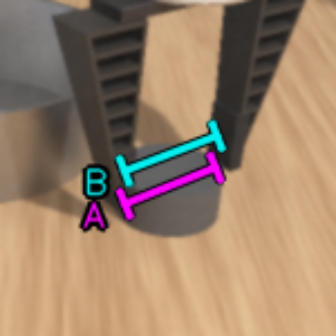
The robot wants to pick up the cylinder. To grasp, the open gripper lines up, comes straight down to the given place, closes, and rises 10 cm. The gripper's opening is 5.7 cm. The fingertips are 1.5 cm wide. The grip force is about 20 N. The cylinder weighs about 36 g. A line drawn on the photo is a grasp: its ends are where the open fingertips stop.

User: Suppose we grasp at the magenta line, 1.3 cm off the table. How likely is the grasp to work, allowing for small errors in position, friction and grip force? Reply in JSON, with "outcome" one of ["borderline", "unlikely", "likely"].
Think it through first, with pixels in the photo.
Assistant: Open fingertips: [124, 203] and [215, 167]
Way in: clear.
The fingers overlap it by 0.9 cm from their tips.
Width at the pads: 4.8 cm
Once gripped, the pads press on it head-on.
Weight: about 36 g
Center of mass: [168, 189], 0.1 cm horizontally from the middle of where it's gripped
The pads can hold that.
Answer: {"outcome": "likely"}
